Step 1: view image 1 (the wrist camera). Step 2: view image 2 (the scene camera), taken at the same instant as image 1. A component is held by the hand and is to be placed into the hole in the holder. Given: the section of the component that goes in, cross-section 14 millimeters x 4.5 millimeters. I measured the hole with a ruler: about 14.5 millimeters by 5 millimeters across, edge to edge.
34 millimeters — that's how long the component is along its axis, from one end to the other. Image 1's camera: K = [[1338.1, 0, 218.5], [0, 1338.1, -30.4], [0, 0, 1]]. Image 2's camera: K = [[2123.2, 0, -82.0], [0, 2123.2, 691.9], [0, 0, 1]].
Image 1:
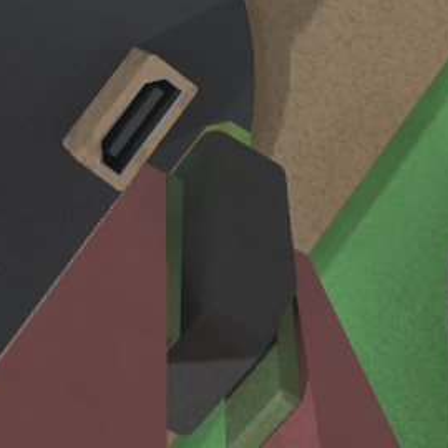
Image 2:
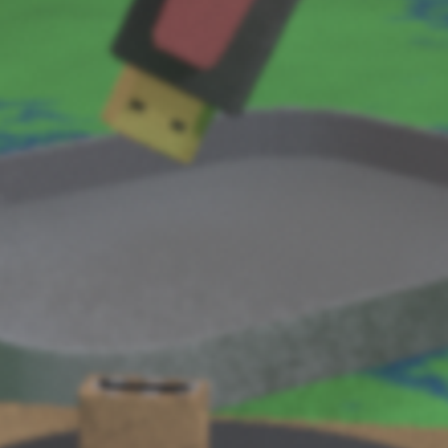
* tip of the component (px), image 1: (198, 166)
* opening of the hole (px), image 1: (137, 122)
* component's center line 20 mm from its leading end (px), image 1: (197, 276)
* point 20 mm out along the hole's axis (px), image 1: (167, 144)
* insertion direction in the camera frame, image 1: [-0.25, -0.03, 0.97]
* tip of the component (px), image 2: (144, 140)
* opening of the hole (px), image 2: (144, 387)
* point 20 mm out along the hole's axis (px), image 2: (144, 253)
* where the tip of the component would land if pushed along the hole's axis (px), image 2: (143, 387)
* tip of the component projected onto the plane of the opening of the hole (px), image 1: (137, 122)
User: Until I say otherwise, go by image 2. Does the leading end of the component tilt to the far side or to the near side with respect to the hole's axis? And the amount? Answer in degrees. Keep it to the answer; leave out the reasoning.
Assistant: 1° to the far side
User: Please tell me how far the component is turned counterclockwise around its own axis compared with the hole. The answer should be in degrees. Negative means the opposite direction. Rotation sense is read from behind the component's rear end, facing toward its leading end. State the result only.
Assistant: 7
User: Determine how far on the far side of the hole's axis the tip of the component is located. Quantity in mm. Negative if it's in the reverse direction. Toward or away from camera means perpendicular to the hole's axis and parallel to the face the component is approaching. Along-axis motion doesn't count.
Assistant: 0.0
